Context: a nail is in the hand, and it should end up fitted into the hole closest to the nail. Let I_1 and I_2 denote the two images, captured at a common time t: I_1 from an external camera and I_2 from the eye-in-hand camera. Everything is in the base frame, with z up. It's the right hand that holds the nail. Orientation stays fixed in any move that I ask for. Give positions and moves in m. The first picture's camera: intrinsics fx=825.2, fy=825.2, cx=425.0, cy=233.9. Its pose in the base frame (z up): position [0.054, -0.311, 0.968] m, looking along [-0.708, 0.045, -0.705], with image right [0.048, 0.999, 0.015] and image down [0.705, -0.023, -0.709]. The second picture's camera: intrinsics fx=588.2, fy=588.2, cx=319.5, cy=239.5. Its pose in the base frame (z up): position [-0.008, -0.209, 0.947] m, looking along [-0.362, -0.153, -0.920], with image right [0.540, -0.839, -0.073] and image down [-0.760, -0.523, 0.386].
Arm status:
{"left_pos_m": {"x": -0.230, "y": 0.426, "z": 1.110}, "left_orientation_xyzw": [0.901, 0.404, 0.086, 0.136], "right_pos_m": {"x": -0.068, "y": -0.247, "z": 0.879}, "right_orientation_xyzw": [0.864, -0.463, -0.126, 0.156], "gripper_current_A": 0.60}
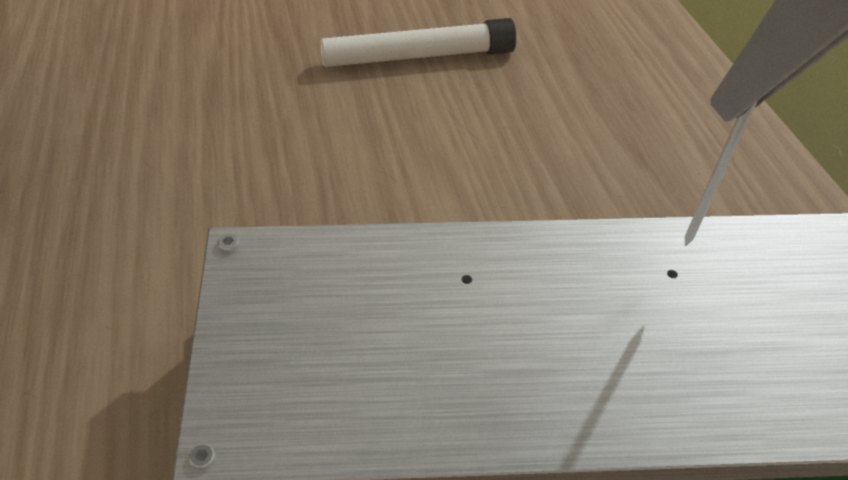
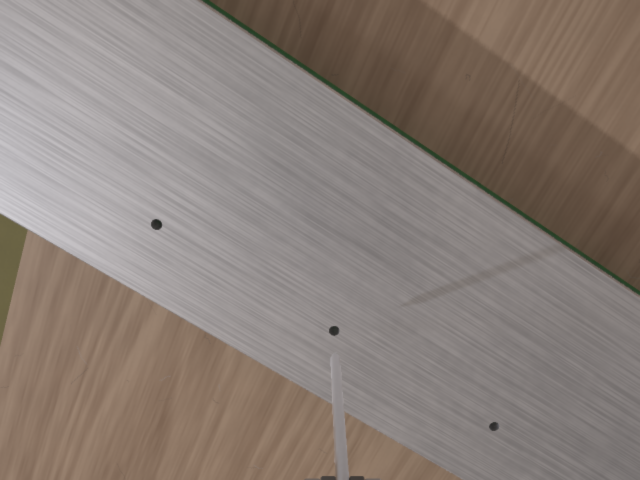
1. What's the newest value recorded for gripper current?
0.60 A
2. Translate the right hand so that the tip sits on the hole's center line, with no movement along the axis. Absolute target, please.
{"x": -0.068, "y": -0.247, "z": 0.879}
